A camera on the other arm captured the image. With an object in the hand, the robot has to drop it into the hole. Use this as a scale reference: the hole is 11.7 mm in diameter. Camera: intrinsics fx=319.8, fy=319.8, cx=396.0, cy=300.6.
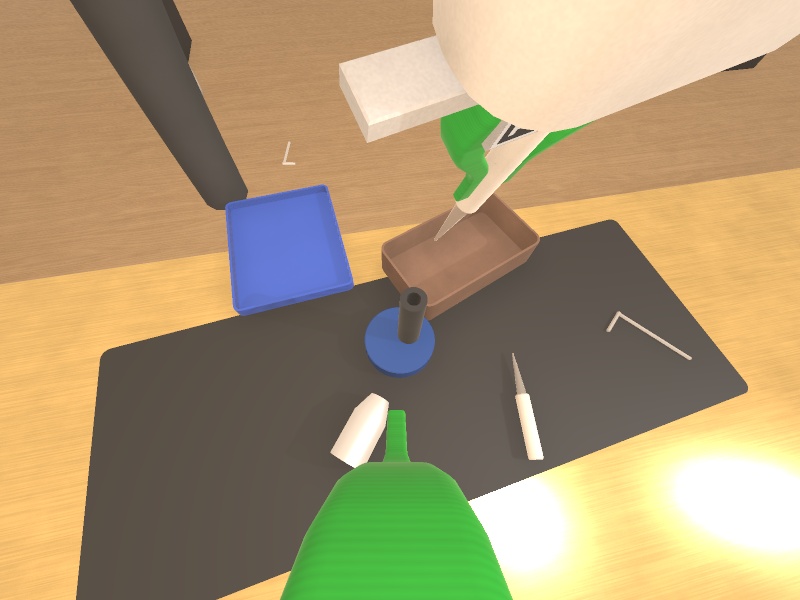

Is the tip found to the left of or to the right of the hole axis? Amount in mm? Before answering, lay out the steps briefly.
Tip at x=435, y=239, hole at x=413, y=299
Gap along the axis ≈ 65.4 mm
Pushed straight in, it lands at x=424, y=290
Its miss has a component of 9.0 px to the right
Scale that way ≈ 1.26 px/mm
Offset = 9.0 / 1.26 = 7.1 mm
=> 7.1 mm right
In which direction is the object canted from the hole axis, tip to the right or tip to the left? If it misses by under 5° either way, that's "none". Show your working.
Tip at x=435, y=239
50 mm back along its center line: x=474, y=192
If it were straight, that would be at x=448, y=174
The difference has a component of 28.9 px to the right
At about 2.1 px/mm, that's 28.9 / 2.1 = 13.8 mm
Its back end leans asin(13.8 / 50) = 16° that way, so its tip points to the left
=> Left
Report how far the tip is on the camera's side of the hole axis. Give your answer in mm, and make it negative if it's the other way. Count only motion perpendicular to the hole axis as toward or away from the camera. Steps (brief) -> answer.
Tip at x=435, y=239, hole at x=413, y=299
Gap along the axis ≈ 65.4 mm
Pushed straight in, it lands at x=424, y=290
Its miss has a component of 10.0 px further from the camera
Scale that way ≈ 1.1 px/mm
Offset = 10.0 / 1.1 = 9.1 mm
=> -9.1
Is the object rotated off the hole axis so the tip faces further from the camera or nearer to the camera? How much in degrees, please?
8° further
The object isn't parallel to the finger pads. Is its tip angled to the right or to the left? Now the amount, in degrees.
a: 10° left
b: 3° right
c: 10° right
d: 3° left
a
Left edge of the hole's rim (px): x=406, y=297
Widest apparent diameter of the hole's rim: 15 px
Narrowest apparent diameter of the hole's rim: 13 px
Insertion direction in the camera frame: [-0.02, 0.45, 0.89]
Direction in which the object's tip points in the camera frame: [-0.27, 0.27, 0.92]
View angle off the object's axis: 35°
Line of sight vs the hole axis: 28°
